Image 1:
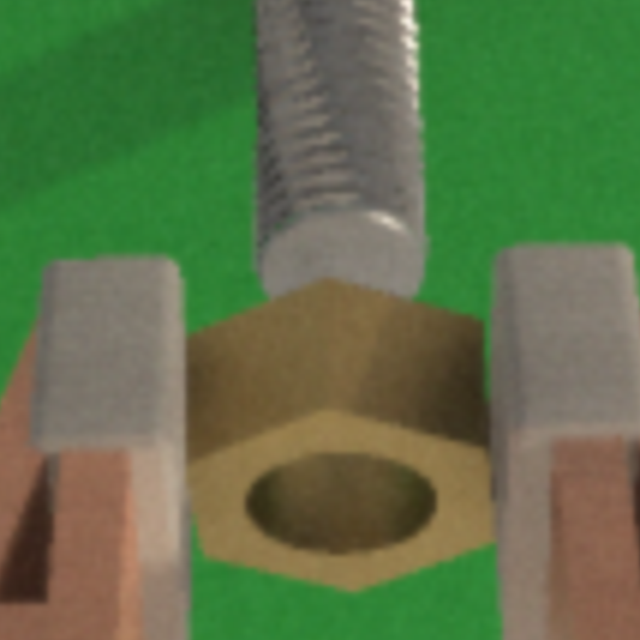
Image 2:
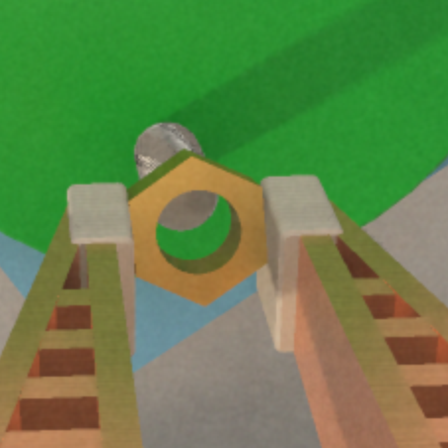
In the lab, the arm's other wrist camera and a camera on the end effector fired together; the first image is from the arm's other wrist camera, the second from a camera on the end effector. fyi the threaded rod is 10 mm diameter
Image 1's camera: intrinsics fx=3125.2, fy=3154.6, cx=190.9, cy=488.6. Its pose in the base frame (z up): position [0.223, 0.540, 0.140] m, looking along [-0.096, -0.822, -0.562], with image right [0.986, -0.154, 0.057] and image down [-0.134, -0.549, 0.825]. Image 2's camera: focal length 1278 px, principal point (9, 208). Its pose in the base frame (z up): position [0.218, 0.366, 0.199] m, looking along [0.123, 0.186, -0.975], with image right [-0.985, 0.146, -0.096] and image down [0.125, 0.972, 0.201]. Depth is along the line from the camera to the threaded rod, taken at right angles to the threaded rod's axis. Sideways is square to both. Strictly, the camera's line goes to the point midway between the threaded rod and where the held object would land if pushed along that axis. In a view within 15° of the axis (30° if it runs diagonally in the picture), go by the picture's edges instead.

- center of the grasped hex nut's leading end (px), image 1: (340, 371)
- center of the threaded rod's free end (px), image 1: (341, 271)
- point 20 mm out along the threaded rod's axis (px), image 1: (348, 550)
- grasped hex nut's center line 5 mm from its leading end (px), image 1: (340, 449)
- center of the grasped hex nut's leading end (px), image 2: (190, 220)
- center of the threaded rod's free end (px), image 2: (182, 196)
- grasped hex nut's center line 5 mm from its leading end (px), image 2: (195, 227)
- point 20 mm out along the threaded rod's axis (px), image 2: (199, 245)
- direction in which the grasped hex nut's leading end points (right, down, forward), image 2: [0.02, -0.16, 0.99]
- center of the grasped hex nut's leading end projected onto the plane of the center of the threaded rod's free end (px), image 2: (183, 201)
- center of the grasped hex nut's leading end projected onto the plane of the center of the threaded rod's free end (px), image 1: (337, 263)
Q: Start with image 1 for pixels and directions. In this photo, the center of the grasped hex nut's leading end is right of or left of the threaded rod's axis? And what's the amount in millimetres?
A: left, 0.2 mm
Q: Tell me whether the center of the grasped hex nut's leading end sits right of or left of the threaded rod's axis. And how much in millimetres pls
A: left, 0.2 mm
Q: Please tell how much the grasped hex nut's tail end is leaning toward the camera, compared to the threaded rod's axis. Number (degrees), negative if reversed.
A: -7
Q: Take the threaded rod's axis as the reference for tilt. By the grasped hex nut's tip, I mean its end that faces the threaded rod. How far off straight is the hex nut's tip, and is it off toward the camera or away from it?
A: 7°, toward the camera
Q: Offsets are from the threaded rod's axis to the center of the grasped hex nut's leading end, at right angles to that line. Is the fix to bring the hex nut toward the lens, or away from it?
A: Away from the lens, 0.7 mm.
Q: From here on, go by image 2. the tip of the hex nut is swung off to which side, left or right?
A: left
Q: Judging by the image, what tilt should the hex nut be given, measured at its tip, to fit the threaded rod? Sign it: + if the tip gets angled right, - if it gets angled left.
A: 3°
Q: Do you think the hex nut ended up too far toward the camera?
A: No
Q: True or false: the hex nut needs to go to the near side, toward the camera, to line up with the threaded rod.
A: True
